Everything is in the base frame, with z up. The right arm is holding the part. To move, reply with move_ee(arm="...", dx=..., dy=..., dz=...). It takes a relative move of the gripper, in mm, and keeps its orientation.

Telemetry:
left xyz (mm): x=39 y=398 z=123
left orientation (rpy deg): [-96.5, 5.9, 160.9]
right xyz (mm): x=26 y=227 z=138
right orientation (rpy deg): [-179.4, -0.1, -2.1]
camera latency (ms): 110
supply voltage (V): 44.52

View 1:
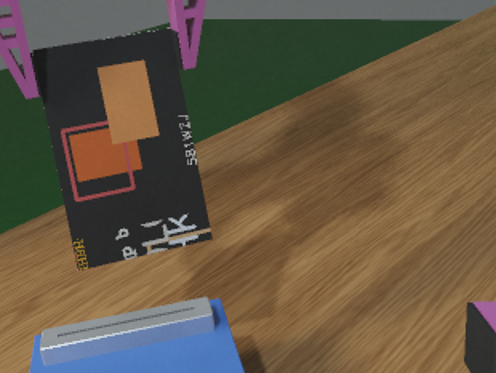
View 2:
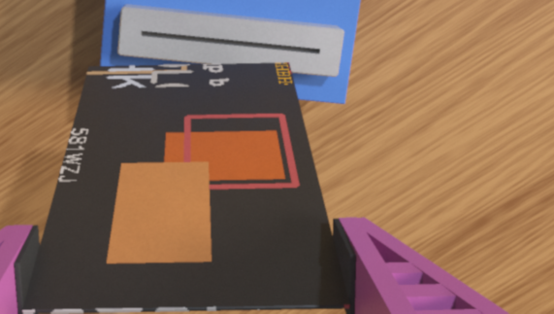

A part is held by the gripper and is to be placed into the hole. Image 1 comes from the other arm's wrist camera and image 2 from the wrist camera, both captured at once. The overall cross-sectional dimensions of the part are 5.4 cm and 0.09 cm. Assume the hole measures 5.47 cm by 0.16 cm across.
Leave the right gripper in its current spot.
move_ee(arm="right", dx=0, dy=0, dz=0)
